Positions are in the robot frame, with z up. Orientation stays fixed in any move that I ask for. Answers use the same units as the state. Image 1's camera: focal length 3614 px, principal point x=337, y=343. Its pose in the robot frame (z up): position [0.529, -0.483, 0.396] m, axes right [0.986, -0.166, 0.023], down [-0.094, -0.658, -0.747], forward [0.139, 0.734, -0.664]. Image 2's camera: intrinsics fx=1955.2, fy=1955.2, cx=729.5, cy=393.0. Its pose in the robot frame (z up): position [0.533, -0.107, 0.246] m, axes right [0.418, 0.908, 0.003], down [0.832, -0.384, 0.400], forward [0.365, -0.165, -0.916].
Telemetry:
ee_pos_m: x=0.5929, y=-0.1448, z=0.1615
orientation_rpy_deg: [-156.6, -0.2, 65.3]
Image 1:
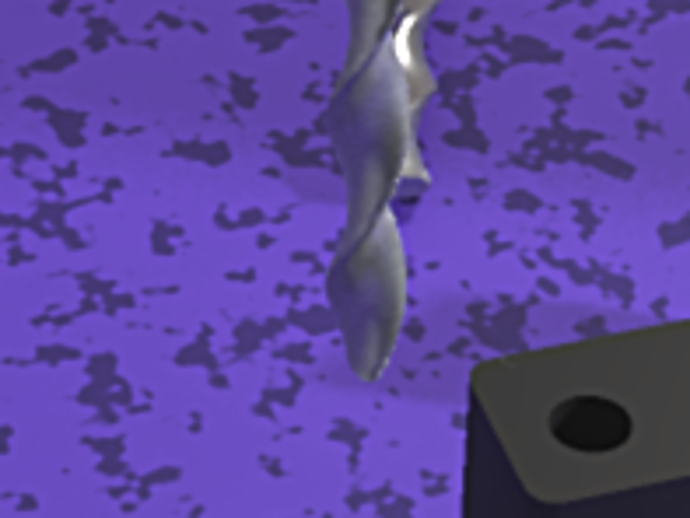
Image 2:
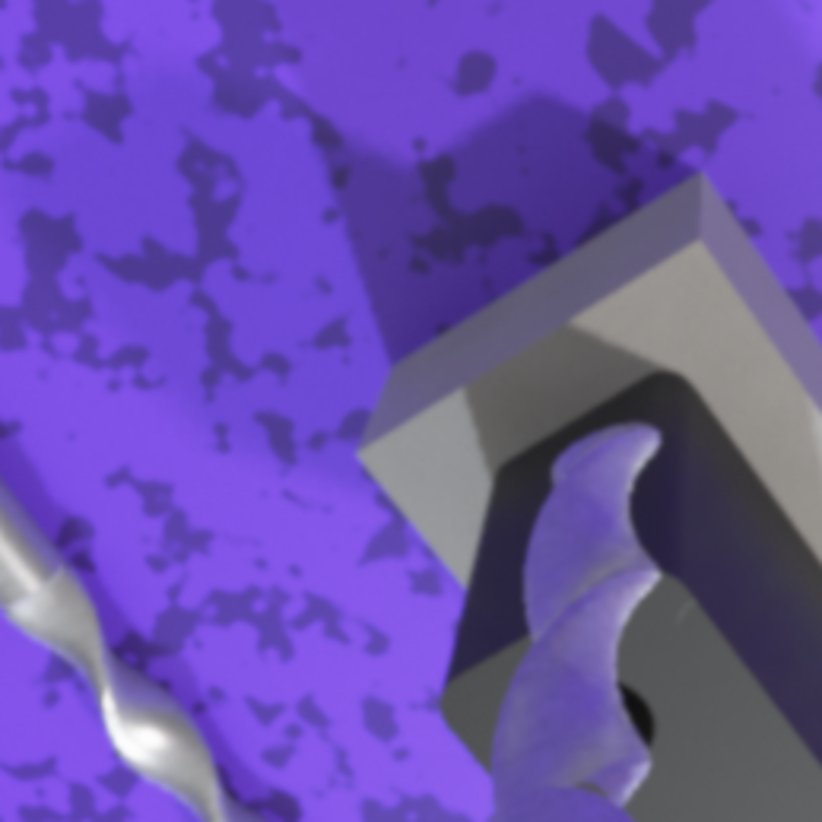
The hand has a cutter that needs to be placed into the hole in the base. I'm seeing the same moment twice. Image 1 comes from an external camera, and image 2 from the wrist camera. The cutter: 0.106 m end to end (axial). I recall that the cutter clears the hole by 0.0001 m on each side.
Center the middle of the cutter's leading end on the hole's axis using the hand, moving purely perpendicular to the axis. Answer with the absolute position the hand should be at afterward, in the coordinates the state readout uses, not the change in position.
x=0.6195, y=-0.1587, z=0.1615
